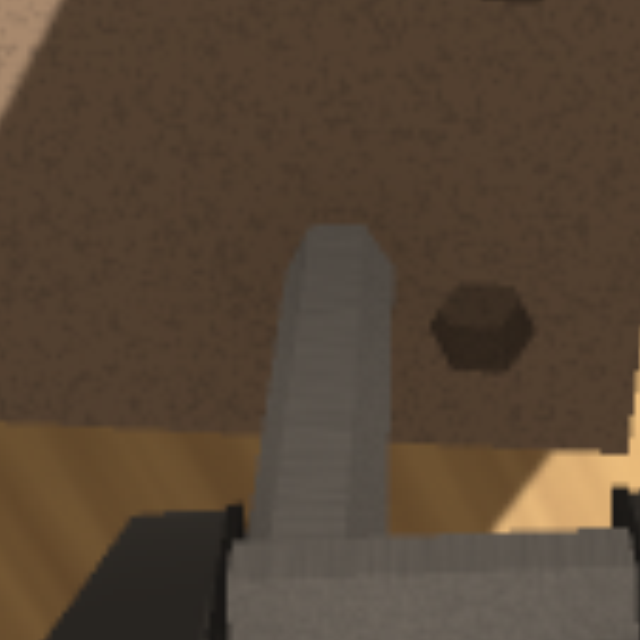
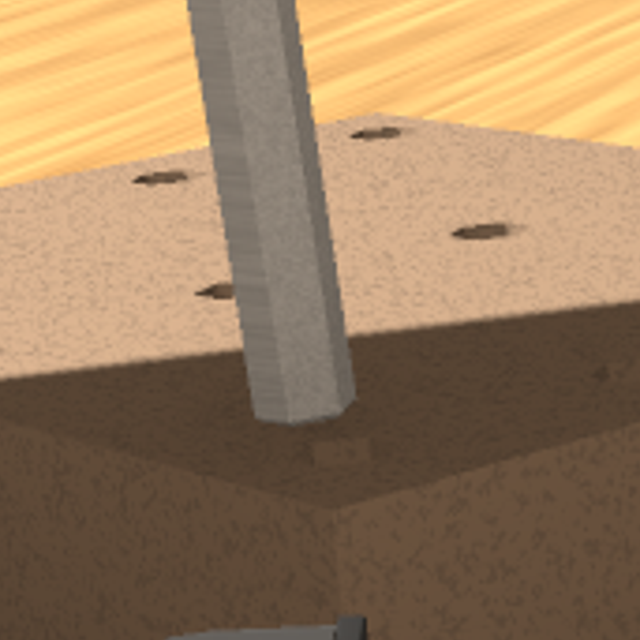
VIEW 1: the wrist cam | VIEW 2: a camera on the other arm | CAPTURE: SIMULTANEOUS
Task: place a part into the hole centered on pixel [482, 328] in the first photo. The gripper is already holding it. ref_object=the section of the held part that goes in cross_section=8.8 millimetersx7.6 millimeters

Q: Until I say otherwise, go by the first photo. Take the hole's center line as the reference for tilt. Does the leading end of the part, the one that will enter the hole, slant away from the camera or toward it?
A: toward
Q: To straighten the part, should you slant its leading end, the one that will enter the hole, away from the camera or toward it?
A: away
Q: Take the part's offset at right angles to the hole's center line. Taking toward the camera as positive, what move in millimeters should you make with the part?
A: -6.2 mm
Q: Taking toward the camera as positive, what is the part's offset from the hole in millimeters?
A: 6.2 mm
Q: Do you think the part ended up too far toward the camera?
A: Yes
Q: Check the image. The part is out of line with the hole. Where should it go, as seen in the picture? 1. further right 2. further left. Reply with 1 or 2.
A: 1
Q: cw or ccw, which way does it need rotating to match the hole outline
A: cw
